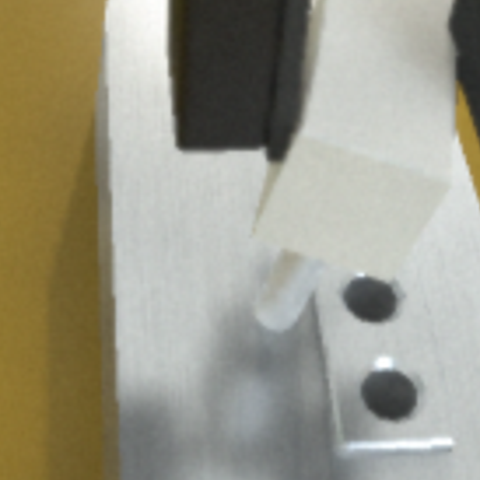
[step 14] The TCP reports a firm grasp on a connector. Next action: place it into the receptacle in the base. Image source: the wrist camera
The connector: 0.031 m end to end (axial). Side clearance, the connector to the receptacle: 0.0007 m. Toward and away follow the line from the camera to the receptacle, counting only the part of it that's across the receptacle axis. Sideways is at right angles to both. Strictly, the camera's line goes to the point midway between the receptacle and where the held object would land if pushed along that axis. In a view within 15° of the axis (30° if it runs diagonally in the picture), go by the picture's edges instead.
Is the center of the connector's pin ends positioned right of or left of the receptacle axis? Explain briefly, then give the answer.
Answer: Tip at (284, 267), receptacle at (381, 341)
Gap along the axis ≈ 2.6 mm
Pushed straight in, it lands at (279, 281)
Its miss has a component of 117.5 px left
Scale that way ≈ 9.26 px/mm
Offset = 117.5 / 9.26 = 12.7 mm
Final answer: left

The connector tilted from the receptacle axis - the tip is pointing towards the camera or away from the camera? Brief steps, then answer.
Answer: If it were straight, the connector would be seen about 38° from end-on
It's seen about 41° from end-on
Its back end leans 41 - 38 = 3° away from the camera, so its tip points towards the camera
Final answer: towards

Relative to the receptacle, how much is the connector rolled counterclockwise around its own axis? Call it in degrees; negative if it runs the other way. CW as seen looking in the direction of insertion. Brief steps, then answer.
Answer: Across its tip, its midline runs from (264, 261) to (304, 273)
Matched to the receptacle, that would run from (264, 266) to (304, 268)
So it's rolled about 17° clockwise
Final answer: -17

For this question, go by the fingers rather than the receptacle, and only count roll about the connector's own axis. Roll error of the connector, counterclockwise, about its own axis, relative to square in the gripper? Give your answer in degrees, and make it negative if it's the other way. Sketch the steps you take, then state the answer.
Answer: Across its tip, its midline runs from (264, 261) to (304, 273)
Square in the fingers, that would run from (264, 266) to (304, 268)
So it's rolled about 17° clockwise
Final answer: -17

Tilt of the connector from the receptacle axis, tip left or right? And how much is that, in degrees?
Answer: left, 5°

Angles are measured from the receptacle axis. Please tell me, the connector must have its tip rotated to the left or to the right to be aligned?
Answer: To the right.

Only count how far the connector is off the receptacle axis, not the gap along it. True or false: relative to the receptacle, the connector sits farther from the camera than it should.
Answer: True

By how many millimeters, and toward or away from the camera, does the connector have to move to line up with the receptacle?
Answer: 2.0 mm toward the camera.

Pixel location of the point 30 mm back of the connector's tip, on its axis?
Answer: (385, 64)

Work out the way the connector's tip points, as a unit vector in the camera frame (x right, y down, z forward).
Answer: [-0.18, 0.69, 0.70]

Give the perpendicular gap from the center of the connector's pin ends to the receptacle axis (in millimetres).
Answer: 12.9 mm
